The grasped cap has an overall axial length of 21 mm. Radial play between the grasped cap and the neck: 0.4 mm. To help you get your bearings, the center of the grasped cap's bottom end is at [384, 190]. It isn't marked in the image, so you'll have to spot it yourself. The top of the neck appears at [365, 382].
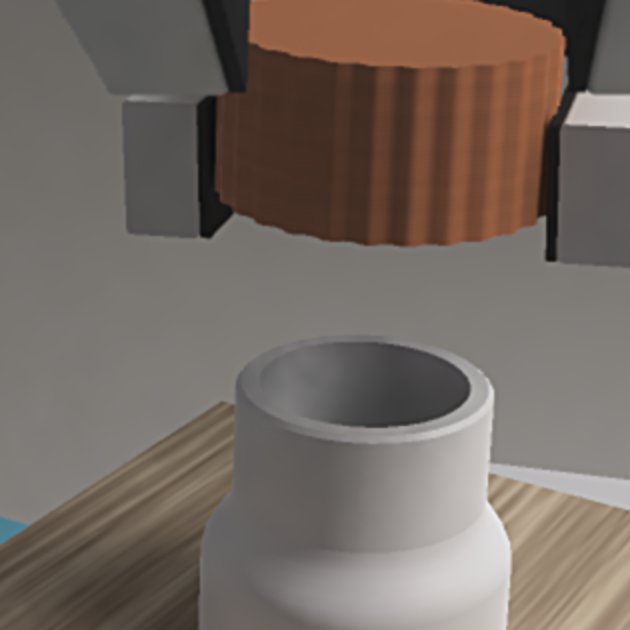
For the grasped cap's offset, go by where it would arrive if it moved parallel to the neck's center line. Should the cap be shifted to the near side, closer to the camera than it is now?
No

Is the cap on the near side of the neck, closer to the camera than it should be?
Yes

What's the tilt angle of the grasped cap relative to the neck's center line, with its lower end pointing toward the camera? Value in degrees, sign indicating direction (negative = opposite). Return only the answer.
-0.1

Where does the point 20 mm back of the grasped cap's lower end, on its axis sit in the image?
[392, 37]

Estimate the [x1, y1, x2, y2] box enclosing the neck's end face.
[241, 335, 488, 435]

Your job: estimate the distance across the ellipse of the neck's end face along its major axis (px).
247 px

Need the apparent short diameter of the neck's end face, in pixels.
100 px

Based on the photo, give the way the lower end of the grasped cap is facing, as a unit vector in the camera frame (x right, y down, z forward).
[-0.06, 0.96, 0.27]

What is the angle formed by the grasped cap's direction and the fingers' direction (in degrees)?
90.1 degrees

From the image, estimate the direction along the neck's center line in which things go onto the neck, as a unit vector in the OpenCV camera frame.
[-0.06, 0.96, 0.27]

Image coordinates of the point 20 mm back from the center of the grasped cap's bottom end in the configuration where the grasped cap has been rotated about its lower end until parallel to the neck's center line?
[392, 37]

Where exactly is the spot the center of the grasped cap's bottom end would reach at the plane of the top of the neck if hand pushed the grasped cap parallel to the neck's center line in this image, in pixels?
[370, 443]
